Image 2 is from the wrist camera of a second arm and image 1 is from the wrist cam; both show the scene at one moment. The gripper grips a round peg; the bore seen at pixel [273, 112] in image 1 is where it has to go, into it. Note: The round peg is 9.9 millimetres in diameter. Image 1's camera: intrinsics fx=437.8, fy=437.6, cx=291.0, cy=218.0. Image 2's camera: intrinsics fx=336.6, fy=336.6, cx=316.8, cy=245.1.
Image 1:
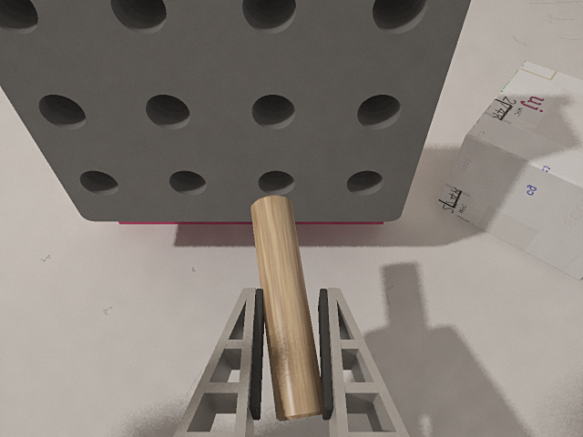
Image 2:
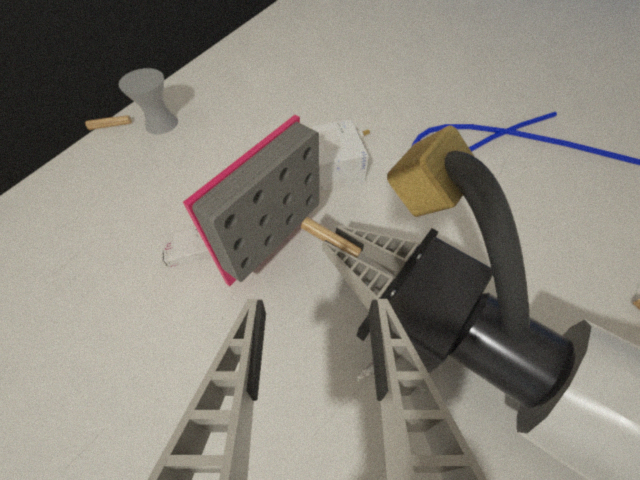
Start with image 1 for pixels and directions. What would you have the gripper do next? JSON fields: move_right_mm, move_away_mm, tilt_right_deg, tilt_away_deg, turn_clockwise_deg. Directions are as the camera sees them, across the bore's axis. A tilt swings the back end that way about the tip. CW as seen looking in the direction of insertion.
{"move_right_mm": -0.2, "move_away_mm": -15.4, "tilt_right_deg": -9, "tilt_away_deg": -12, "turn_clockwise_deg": 0}
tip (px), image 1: [271, 203]
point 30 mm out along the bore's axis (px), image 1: [269, 213]
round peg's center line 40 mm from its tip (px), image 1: [295, 377]
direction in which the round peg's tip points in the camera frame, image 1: [-0.15, -0.90, 0.42]
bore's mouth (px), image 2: [287, 198]
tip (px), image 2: [303, 222]
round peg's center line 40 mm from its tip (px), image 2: [349, 249]
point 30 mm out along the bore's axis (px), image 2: [320, 218]
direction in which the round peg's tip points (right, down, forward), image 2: [-0.85, -0.51, 0.08]
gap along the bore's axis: 15.1 mm
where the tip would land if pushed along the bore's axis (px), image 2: [288, 212]
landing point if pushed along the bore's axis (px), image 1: [272, 159]
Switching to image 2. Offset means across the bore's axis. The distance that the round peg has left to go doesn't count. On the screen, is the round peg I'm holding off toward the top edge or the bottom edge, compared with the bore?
bottom
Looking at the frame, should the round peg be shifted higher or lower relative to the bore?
Higher
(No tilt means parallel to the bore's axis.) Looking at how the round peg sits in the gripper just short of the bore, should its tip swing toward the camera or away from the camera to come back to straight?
Its tip should swing 15.0° away from the camera.
